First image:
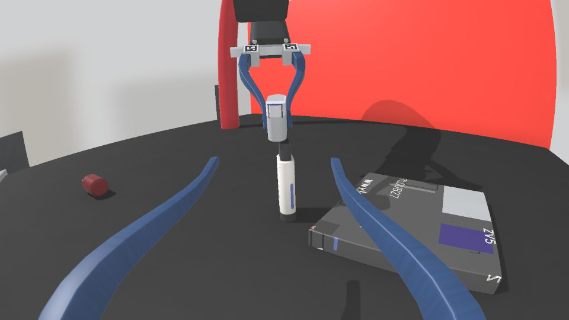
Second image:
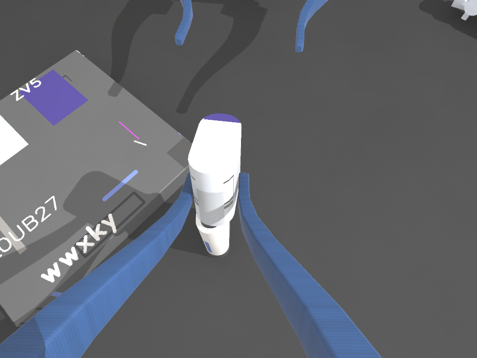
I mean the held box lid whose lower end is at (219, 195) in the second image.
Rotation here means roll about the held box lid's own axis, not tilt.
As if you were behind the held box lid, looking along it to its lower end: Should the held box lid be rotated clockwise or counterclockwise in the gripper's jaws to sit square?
counterclockwise

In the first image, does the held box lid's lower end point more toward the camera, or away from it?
away

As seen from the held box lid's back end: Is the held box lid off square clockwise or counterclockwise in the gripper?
clockwise

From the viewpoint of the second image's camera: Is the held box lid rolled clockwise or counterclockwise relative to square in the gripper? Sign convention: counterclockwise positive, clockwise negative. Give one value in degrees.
-7
